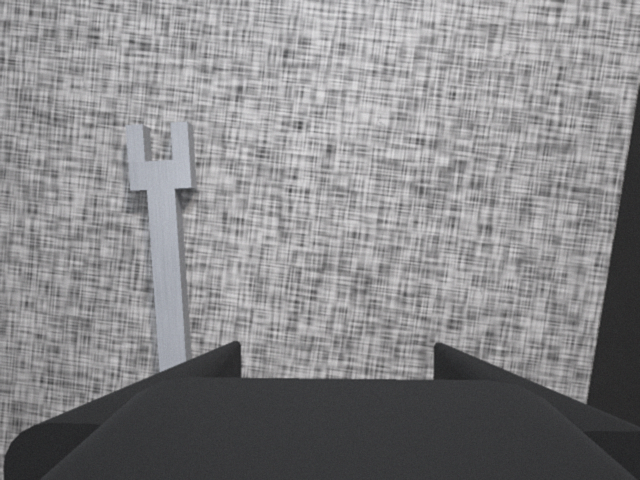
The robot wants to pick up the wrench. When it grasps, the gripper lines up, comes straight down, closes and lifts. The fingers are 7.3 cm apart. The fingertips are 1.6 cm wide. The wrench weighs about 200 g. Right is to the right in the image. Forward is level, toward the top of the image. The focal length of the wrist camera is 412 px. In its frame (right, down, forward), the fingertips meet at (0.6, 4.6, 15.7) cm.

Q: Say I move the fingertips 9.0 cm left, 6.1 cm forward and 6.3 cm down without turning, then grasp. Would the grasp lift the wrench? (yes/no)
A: yes
